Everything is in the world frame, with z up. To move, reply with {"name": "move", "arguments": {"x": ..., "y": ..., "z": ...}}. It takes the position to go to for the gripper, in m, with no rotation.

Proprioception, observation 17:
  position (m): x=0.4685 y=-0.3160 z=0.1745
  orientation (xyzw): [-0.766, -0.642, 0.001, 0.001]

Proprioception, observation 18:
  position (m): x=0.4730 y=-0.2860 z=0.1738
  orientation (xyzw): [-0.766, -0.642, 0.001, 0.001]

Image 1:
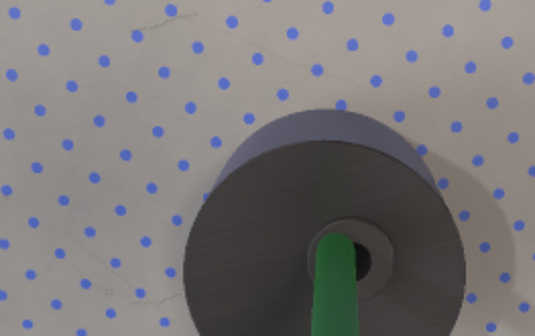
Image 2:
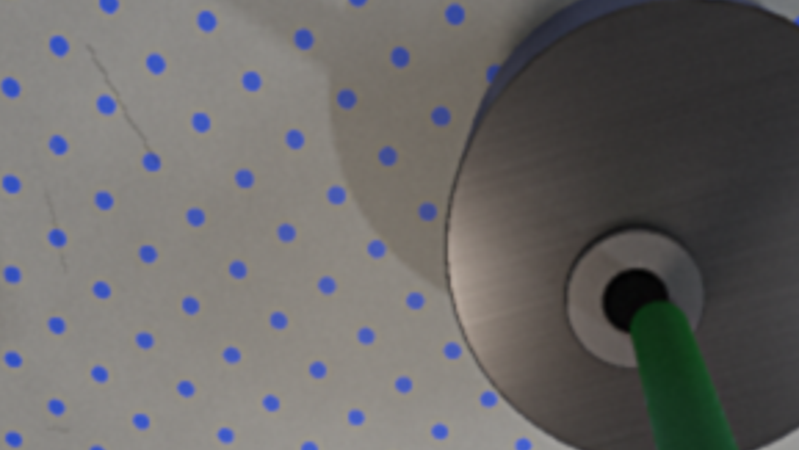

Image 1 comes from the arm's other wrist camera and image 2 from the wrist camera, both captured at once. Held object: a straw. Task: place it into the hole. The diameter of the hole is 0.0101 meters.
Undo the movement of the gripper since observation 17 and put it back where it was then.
{"name": "move", "arguments": {"x": 0.4685, "y": -0.3160, "z": 0.1745}}
